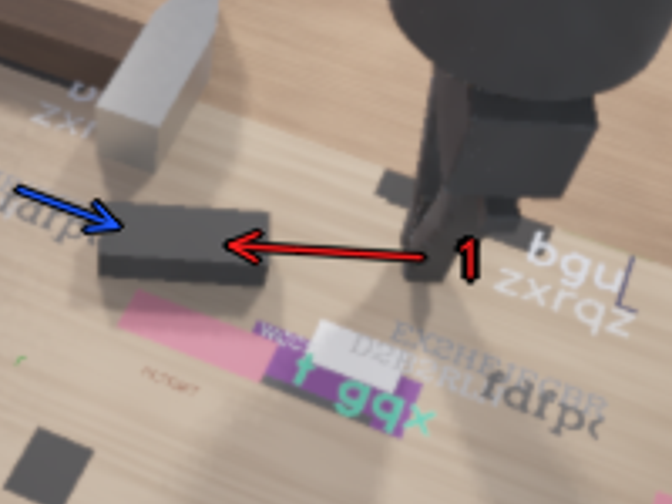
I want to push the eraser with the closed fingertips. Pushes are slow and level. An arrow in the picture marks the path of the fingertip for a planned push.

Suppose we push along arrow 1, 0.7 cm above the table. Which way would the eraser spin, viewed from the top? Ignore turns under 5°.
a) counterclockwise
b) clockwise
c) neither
c
